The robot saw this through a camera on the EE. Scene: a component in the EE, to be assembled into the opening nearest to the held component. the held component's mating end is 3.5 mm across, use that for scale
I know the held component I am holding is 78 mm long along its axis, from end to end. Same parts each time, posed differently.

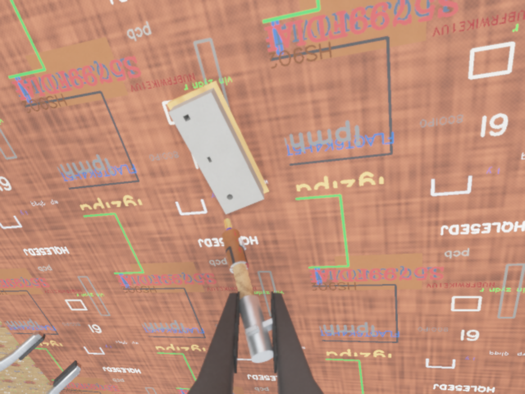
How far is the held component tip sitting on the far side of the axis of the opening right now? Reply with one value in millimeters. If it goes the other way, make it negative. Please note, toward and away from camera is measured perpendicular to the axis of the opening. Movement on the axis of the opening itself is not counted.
2.9
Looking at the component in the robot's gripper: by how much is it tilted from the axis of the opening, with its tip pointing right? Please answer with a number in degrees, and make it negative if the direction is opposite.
-16.1
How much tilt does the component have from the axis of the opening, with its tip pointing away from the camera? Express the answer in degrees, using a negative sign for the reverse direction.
-12.9
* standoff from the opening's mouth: 22.7 mm

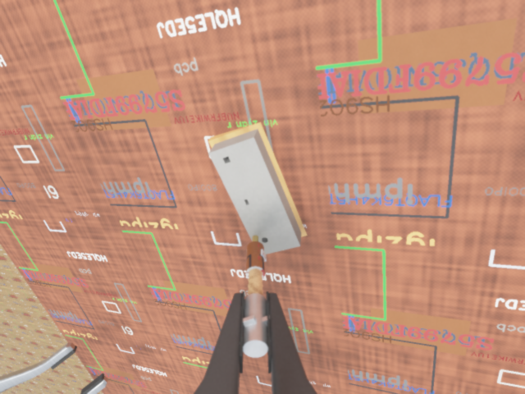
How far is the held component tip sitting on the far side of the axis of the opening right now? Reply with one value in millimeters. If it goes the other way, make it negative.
-0.6
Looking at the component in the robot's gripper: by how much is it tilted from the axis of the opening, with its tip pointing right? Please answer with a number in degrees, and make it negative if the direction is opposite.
-8.2
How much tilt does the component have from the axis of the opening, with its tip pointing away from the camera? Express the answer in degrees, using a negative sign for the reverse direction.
3.9
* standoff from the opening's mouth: 0.4 mm
